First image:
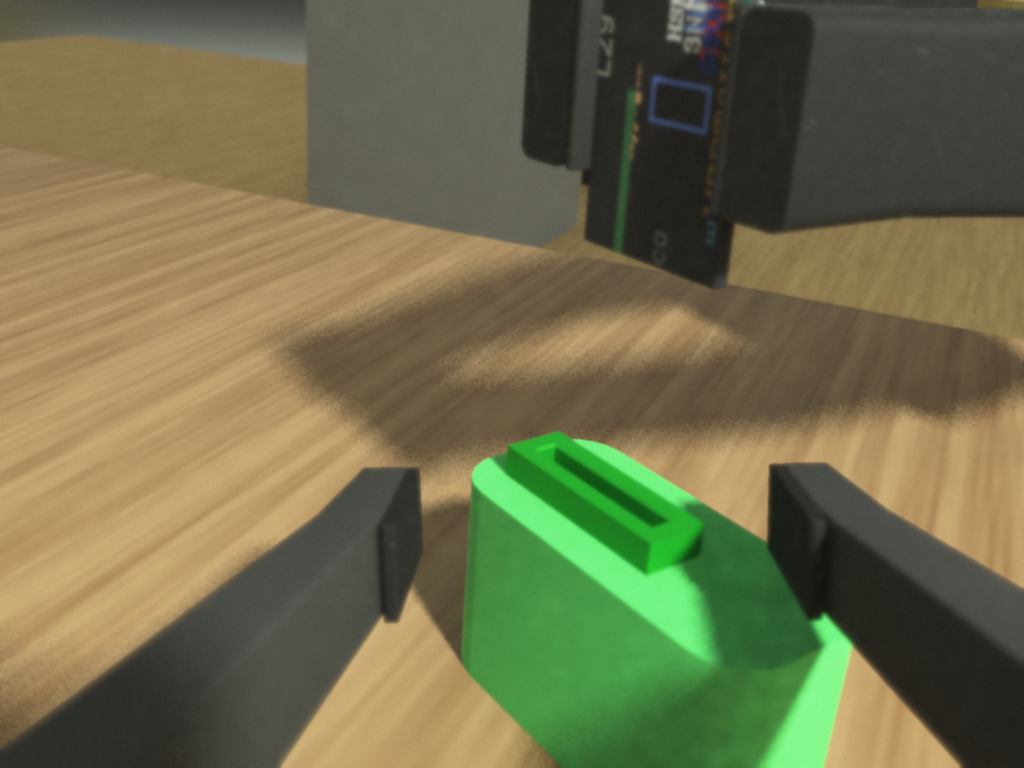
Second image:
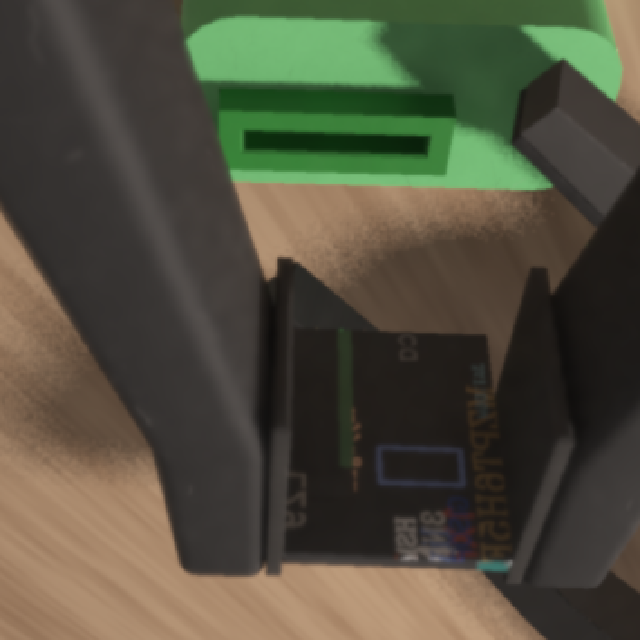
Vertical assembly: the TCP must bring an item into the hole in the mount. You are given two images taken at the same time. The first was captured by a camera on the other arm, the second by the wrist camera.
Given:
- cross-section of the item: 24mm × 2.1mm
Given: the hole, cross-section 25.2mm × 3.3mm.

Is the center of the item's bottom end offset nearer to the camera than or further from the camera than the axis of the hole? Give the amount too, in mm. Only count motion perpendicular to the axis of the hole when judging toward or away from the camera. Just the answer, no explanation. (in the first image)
nearer, 4.4 mm

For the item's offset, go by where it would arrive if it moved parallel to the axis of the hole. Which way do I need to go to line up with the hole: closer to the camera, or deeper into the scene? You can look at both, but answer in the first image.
Deeper into the scene.

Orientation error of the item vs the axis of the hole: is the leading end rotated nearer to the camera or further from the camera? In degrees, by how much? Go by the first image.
nearer, 1°

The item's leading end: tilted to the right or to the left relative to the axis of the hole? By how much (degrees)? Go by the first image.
right, 1°
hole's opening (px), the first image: x=600, y=482
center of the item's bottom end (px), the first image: x=650, y=262
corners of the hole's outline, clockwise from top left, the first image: x=538, y=449, x=555, y=444, x=670, y=519, x=652, y=525
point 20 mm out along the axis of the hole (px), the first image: x=615, y=352
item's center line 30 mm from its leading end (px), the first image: x=677, y=11
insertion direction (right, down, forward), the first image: [-0.07, 0.91, 0.40]
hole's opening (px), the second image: x=335, y=144
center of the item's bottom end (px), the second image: x=386, y=335
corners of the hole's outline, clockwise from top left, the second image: x=243, y=131, x=428, y=137, x=425, y=156, x=242, y=151
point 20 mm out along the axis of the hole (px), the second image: x=339, y=247
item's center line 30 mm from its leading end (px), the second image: x=396, y=547
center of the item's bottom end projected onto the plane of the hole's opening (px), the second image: x=373, y=149
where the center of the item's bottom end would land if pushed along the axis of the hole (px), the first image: x=621, y=500

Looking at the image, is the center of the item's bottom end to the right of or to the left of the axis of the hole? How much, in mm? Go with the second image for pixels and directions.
right, 5.3 mm
